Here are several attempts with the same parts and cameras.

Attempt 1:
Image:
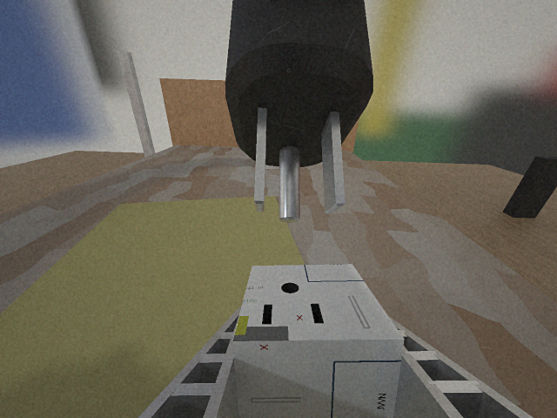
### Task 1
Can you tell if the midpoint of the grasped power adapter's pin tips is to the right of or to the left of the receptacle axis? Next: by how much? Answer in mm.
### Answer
0.7 mm right
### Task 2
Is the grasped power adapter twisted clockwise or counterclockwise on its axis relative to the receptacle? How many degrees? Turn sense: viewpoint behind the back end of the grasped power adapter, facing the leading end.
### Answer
4° counterclockwise
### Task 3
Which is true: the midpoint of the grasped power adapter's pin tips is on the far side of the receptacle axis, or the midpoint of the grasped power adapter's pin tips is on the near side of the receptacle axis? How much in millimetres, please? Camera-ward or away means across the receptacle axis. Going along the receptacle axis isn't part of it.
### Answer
12.4 mm to the near side
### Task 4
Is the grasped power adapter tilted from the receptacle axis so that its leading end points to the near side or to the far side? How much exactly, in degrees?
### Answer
27° to the near side
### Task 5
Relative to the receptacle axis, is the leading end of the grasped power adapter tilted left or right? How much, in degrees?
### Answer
0°
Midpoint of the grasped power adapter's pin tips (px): [293, 215]
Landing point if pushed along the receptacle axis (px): [294, 336]

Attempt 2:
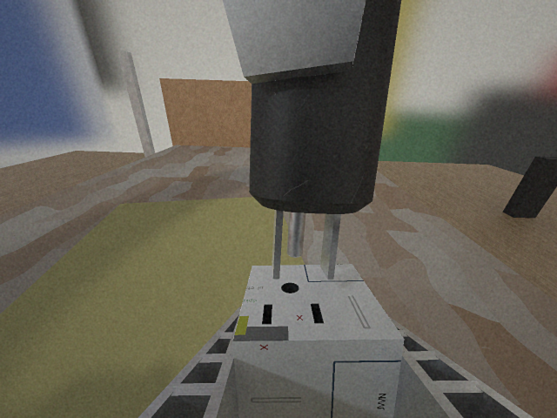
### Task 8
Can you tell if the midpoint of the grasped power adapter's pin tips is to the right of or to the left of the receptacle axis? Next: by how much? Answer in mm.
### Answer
1.9 mm right
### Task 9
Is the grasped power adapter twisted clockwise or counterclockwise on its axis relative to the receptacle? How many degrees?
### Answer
5° counterclockwise
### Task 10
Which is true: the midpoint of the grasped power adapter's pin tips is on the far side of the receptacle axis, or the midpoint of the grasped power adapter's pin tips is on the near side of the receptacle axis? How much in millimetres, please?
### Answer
0.2 mm to the far side
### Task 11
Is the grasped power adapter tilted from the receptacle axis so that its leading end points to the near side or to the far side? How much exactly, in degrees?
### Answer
2° to the near side
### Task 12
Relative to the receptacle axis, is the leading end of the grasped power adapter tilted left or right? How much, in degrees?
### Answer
4° left
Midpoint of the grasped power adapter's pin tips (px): [297, 263]
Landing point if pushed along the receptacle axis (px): [297, 300]

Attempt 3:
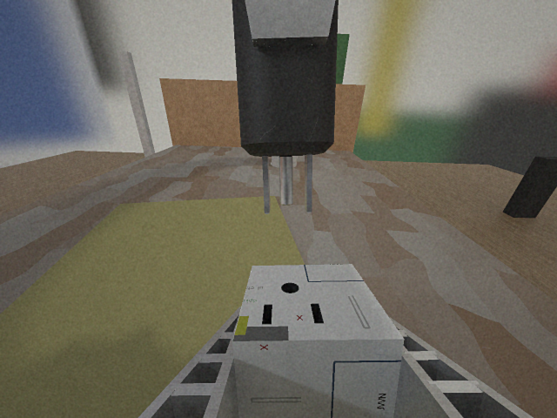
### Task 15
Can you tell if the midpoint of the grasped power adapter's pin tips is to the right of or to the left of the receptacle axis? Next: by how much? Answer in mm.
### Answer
0.8 mm left
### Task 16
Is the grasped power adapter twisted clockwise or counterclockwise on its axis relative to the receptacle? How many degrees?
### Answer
0°
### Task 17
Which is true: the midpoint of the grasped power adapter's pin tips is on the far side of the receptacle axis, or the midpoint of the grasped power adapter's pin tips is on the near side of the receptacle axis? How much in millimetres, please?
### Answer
17.4 mm to the far side
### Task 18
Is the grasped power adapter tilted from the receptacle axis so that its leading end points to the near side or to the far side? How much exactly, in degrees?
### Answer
1° to the near side
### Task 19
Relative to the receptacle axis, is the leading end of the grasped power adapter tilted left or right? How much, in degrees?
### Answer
0°
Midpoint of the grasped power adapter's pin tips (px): [287, 207]
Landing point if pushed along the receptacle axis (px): [288, 268]
